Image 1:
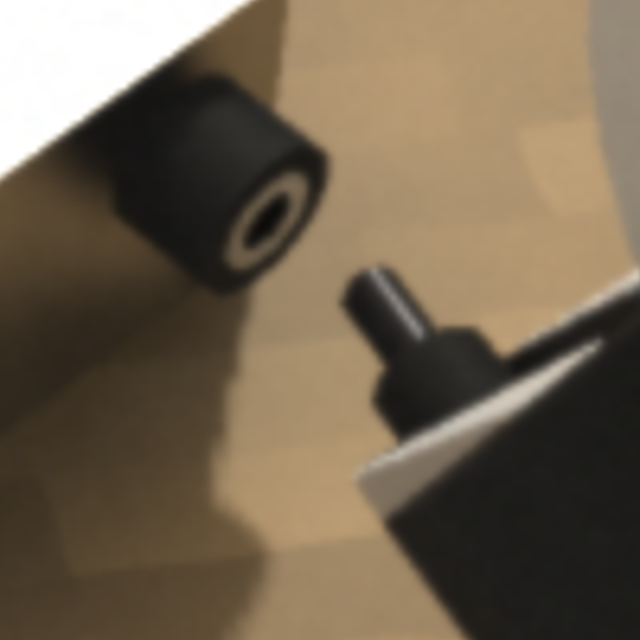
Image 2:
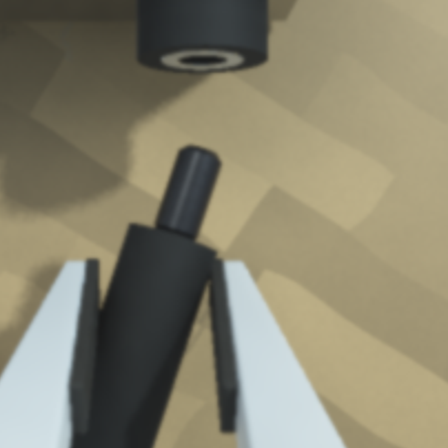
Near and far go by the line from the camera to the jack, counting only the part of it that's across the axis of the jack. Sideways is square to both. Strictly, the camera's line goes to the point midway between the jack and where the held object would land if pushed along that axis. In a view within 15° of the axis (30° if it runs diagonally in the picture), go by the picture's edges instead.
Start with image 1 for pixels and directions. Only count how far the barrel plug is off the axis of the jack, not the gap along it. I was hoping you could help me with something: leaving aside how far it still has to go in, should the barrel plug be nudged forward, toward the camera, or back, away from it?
back

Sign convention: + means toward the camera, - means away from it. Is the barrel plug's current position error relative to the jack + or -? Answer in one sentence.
The error is +.

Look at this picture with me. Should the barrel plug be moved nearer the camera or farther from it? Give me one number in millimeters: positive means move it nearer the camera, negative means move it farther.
-1.4 mm

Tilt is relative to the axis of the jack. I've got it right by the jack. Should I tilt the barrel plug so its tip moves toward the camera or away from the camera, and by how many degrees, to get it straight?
Tip toward the camera, 14°

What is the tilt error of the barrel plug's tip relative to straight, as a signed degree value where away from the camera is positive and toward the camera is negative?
+14°

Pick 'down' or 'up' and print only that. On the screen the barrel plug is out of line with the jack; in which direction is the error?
up

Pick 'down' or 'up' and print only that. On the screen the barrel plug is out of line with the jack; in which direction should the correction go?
down

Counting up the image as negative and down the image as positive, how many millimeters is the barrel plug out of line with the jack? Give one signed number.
-0.9 mm

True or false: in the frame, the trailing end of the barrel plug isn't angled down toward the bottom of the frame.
False

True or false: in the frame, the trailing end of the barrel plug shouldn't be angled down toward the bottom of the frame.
True
